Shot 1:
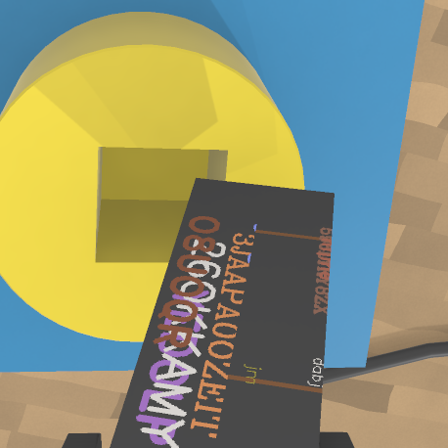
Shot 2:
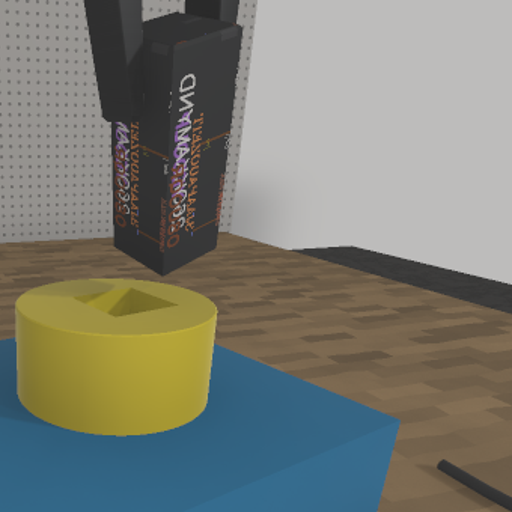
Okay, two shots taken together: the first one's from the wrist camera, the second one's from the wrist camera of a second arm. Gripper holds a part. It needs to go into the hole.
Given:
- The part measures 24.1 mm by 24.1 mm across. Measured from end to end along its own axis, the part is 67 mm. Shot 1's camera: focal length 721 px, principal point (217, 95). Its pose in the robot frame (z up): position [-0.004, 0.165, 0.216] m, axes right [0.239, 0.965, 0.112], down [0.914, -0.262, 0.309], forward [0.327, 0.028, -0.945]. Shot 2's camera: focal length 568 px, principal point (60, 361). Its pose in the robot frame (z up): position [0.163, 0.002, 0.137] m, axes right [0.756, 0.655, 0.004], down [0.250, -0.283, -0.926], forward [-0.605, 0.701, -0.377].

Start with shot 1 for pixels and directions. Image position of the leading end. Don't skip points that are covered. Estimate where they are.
(262, 233)
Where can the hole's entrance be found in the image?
(160, 207)
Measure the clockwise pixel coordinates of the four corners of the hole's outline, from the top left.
(98, 146), (228, 150), (218, 263), (95, 262)
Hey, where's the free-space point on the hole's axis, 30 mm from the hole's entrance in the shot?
(167, 292)
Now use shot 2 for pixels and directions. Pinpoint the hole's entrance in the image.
(123, 301)
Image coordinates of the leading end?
(164, 249)
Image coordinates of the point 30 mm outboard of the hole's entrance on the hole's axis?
(128, 207)
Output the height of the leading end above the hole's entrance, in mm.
15
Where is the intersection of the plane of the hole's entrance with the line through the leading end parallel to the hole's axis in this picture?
(161, 292)
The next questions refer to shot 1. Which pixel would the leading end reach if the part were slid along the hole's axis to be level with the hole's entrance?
(250, 197)
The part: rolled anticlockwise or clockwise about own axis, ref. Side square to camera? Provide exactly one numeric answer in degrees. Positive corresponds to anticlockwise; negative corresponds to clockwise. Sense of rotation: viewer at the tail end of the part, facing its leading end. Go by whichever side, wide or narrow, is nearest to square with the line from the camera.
6
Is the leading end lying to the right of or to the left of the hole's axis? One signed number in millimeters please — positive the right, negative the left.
18
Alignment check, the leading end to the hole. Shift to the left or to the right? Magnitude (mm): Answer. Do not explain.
18 mm left
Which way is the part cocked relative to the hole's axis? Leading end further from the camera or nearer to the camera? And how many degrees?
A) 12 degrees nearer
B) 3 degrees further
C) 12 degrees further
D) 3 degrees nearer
A
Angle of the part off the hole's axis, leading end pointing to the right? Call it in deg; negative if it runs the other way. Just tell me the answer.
19
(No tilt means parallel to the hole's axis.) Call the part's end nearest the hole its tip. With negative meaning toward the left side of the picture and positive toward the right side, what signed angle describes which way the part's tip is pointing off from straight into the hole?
+19°
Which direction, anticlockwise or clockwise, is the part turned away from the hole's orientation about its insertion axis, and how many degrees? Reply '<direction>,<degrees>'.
anticlockwise,4
